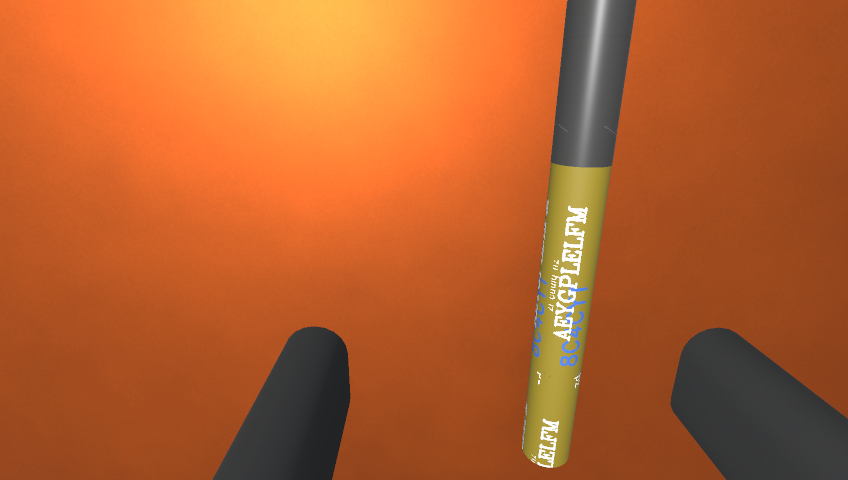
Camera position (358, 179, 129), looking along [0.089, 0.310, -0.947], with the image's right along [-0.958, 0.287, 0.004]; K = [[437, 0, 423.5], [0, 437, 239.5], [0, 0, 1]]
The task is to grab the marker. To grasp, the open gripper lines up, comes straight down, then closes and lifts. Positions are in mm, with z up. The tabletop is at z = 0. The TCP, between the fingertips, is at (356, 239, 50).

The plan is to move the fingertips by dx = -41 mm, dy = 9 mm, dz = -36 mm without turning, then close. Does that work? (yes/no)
no

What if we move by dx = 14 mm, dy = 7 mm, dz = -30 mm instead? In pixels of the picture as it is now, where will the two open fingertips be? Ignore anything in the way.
(328, 340) and (568, 340)

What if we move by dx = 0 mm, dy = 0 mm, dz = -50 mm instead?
(374, 277) and (589, 278)

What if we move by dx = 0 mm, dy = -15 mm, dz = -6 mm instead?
(330, 296) and (649, 297)
